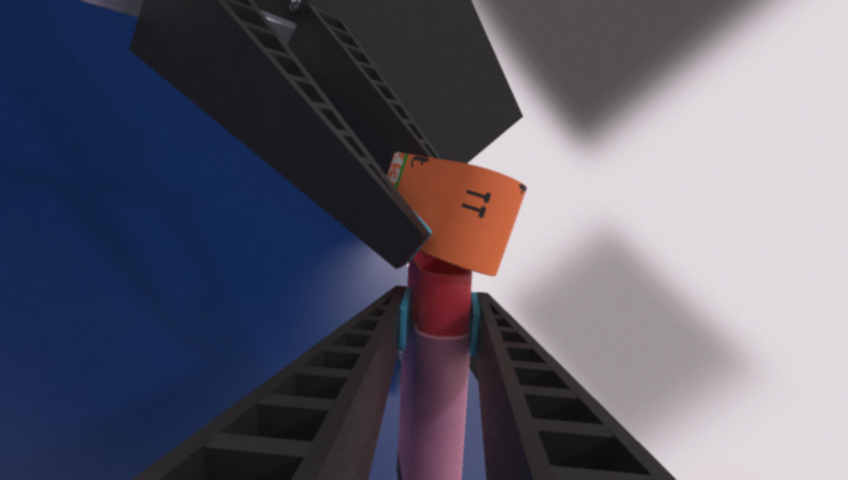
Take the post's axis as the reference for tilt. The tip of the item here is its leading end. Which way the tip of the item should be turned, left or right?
It should be turned to the right.

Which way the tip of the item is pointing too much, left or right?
It points too much to the left.

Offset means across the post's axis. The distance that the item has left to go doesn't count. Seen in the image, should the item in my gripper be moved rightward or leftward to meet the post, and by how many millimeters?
Rightward, 3.2 mm

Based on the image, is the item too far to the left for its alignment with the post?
Yes

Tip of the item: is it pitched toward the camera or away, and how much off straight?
Toward, 6°

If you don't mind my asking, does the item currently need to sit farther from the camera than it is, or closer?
farther

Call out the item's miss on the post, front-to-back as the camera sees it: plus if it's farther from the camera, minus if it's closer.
-8.0 mm

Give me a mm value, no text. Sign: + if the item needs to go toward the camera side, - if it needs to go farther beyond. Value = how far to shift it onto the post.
-8.0
